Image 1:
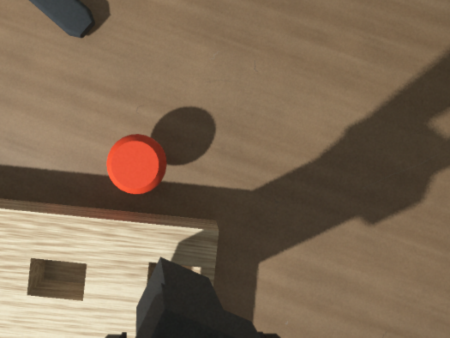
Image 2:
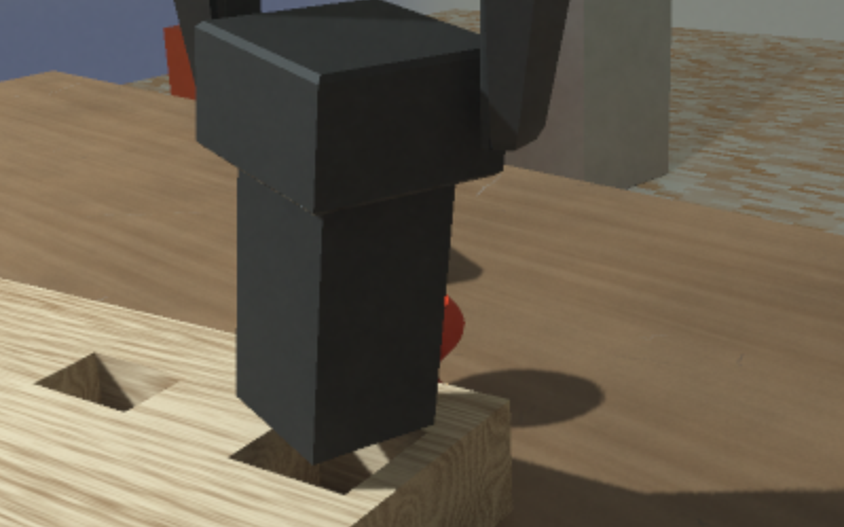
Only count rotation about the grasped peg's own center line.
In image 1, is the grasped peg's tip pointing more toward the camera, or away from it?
away
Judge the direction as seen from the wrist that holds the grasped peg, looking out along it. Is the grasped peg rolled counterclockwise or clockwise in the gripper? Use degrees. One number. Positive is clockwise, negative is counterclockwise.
26
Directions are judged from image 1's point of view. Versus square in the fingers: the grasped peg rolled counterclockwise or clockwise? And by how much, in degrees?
clockwise, 26°
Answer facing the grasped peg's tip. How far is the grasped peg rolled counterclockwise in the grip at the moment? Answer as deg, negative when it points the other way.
26
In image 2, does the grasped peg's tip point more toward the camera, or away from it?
away
